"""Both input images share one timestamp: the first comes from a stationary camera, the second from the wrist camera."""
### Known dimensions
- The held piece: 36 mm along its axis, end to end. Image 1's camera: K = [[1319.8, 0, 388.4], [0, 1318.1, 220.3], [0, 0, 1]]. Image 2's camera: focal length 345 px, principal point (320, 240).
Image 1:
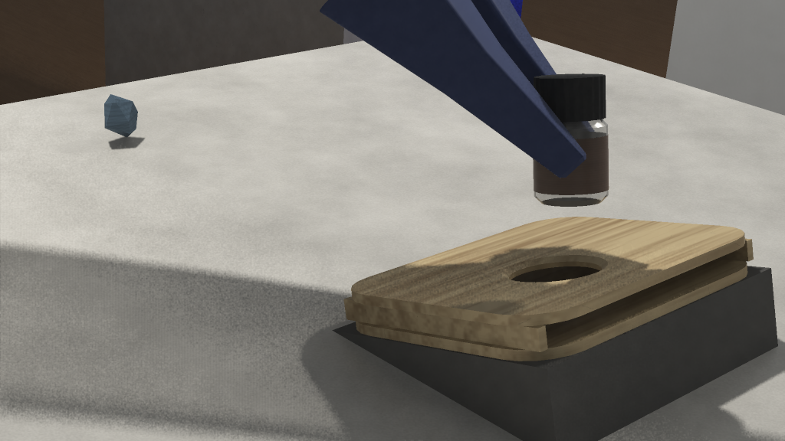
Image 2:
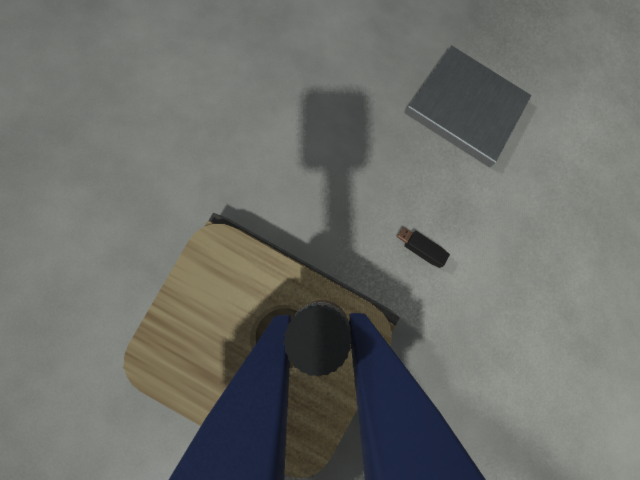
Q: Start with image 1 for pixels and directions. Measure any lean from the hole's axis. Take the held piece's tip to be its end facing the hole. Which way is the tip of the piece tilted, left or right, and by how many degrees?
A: Left, 5 degrees
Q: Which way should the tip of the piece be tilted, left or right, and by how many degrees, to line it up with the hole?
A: Right, 5 degrees
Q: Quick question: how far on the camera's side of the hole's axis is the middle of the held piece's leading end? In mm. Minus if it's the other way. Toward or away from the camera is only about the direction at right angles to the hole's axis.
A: +19.2
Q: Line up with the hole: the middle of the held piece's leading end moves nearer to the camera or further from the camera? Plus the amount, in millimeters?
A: further, 19.2 mm
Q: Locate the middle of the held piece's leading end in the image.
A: (571, 201)
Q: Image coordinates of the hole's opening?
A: (554, 268)
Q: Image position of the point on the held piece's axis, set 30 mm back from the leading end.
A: (569, 97)
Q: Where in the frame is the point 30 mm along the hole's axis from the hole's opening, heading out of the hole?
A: (544, 171)
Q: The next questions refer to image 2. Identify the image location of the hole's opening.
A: (284, 339)
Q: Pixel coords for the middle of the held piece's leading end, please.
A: (322, 326)
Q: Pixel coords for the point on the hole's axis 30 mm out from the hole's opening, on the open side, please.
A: (276, 358)
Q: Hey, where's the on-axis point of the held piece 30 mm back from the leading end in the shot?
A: (318, 338)
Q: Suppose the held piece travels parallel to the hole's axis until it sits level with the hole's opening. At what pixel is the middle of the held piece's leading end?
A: (321, 316)
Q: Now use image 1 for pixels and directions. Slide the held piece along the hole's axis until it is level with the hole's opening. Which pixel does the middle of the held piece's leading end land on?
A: (579, 281)
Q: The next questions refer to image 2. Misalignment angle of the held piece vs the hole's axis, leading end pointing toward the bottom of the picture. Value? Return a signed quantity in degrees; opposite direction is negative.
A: +5
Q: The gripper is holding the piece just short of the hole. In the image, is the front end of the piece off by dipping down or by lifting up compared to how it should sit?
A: down
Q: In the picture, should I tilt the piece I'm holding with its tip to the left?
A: Yes
